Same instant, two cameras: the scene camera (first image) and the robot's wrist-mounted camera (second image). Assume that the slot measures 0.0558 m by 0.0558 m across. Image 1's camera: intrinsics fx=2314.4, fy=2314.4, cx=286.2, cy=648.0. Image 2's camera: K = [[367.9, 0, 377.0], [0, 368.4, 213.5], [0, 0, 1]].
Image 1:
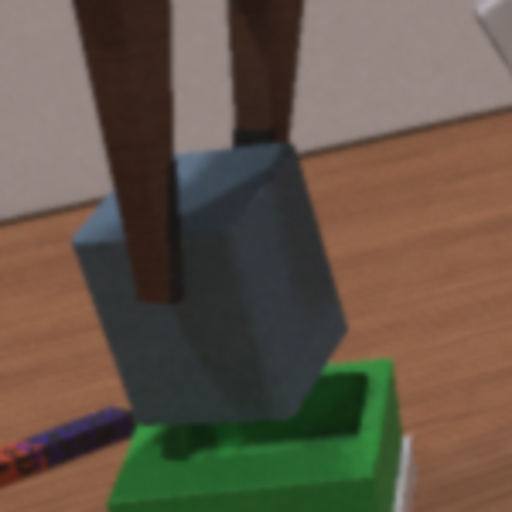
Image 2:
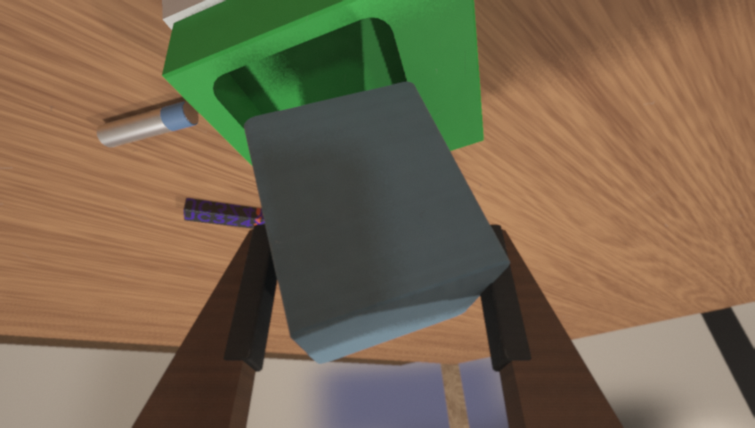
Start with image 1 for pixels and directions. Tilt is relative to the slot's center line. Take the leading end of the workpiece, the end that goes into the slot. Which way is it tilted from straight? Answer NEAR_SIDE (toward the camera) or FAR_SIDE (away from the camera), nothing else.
FAR_SIDE
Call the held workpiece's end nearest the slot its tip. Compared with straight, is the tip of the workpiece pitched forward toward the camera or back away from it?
The tip is pitched back away from the camera.
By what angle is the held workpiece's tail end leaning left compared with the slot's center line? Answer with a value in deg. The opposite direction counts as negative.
7.6
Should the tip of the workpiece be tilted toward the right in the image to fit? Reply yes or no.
no
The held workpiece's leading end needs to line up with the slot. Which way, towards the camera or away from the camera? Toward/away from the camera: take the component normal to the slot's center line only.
Towards
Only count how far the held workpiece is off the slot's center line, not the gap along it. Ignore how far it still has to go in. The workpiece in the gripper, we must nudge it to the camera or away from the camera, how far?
To the camera, 1.3 mm.
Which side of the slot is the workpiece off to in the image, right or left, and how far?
Left, 4.9 mm
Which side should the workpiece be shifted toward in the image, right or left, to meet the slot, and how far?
Right, 4.9 mm
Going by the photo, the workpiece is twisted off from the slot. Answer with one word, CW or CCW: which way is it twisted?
CW
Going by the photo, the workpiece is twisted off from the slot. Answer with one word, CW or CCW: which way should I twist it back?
CCW
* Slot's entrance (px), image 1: (267, 414)
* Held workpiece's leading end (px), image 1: (243, 376)
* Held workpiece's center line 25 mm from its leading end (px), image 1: (218, 298)
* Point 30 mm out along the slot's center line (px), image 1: (251, 314)
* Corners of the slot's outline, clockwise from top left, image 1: (184, 388), (371, 368), (357, 443), (156, 463)
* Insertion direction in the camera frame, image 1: [0.15, 0.88, 0.45]
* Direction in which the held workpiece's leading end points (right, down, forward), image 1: [0.27, 0.79, 0.55]
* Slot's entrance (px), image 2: (330, 117)
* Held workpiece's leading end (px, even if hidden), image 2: (338, 153)
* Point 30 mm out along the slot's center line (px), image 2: (339, 188)
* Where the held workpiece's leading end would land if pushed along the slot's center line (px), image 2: (334, 127)
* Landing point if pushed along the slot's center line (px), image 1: (250, 415)
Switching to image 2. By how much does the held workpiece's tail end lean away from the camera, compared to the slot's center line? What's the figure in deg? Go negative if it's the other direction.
3.6
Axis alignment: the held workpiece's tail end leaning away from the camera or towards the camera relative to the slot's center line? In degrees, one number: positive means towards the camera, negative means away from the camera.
-3.6
